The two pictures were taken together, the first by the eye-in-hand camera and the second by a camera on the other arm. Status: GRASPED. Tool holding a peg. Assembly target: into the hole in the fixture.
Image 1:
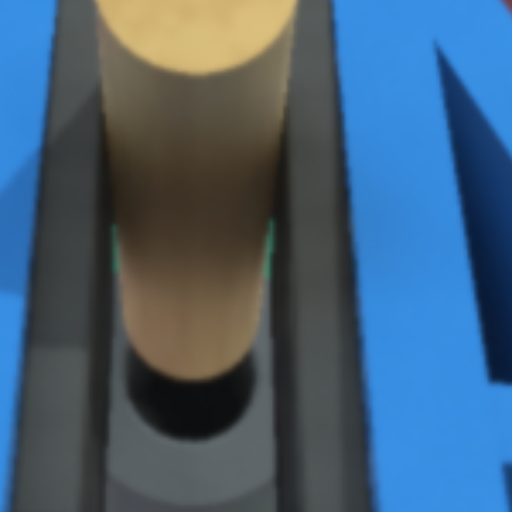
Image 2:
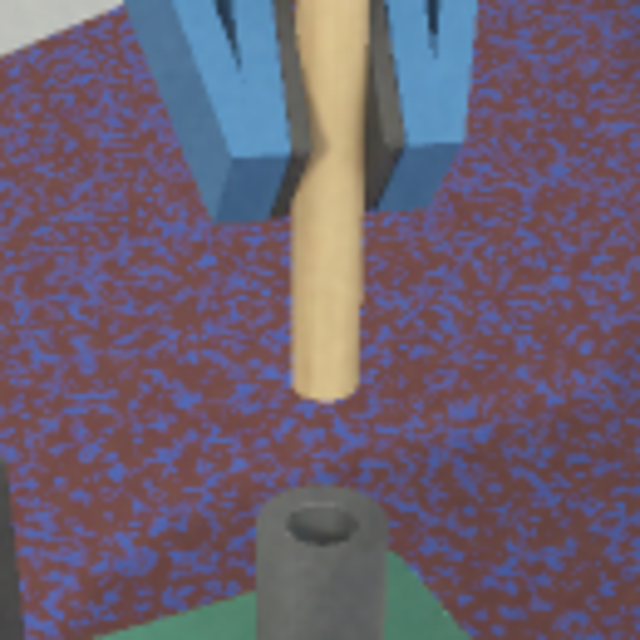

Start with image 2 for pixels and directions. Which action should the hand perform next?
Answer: It's lined up and straight, so guide it straight in.
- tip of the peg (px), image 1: (191, 310)
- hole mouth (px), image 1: (189, 374)
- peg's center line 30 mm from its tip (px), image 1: (194, 70)
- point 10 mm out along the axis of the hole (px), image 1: (190, 323)
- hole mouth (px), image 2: (322, 523)
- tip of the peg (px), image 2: (324, 382)
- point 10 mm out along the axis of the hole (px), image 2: (324, 410)
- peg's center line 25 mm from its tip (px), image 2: (331, 68)
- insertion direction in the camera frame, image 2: [-0.03, 0.88, 0.47]
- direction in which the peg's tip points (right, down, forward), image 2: [-0.03, 0.88, 0.47]
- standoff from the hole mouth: 12 mm
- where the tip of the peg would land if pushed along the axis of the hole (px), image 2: (322, 523)
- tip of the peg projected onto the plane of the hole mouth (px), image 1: (190, 375)
